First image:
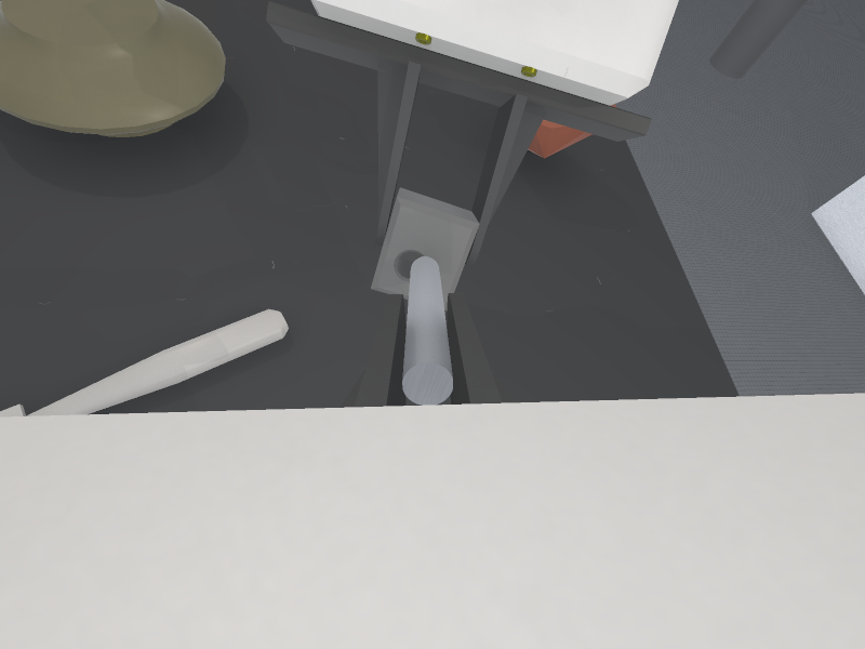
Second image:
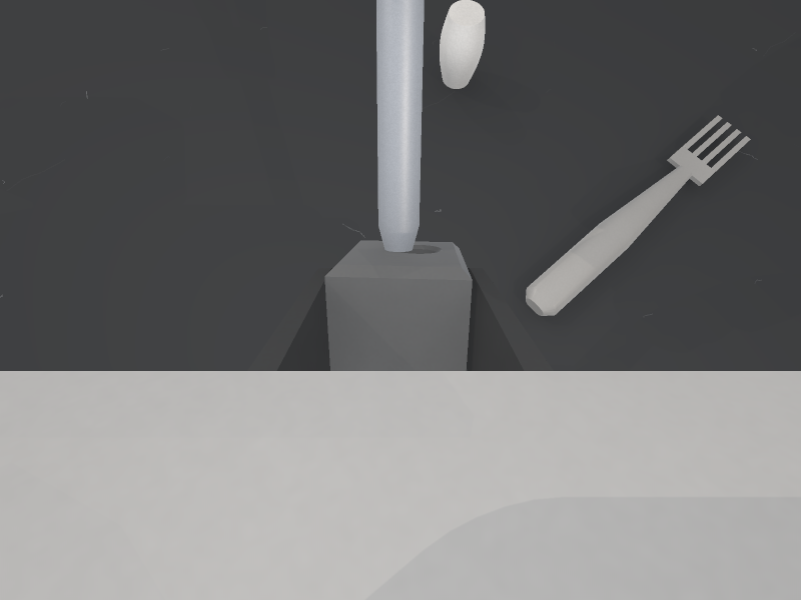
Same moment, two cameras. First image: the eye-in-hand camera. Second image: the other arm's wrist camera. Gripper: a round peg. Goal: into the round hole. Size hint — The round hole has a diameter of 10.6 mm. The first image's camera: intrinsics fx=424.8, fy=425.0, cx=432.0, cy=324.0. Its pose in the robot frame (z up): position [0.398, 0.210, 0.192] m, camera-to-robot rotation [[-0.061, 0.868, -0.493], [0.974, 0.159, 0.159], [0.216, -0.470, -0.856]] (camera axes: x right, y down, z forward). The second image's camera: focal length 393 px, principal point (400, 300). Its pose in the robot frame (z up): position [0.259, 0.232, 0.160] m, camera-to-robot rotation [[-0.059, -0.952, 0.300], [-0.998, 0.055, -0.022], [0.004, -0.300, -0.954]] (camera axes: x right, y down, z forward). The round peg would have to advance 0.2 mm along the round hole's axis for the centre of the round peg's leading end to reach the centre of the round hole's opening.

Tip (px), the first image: (424, 265)
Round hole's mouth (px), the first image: (410, 266)
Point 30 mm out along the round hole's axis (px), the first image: (408, 295)
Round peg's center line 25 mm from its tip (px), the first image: (425, 289)
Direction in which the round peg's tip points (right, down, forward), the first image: [-0.02, -0.43, 0.90]
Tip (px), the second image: (398, 249)
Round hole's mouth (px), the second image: (418, 249)
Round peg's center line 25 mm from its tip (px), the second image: (399, 145)
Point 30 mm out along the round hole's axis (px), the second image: (420, 124)
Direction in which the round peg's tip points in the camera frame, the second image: [-0.01, 0.95, 0.31]
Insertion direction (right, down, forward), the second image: [-0.01, 0.95, 0.31]
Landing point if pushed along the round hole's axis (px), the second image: (398, 250)
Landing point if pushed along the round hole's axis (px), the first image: (424, 265)
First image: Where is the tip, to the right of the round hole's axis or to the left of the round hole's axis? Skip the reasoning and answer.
Right
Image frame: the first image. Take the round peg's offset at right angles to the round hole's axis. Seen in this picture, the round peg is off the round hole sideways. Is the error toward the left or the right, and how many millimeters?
Toward the right, 5.3 mm
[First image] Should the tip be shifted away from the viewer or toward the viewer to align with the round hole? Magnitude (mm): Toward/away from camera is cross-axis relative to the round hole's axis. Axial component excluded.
Away, 0.5 mm
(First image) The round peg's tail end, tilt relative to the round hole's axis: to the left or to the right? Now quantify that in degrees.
0 deg
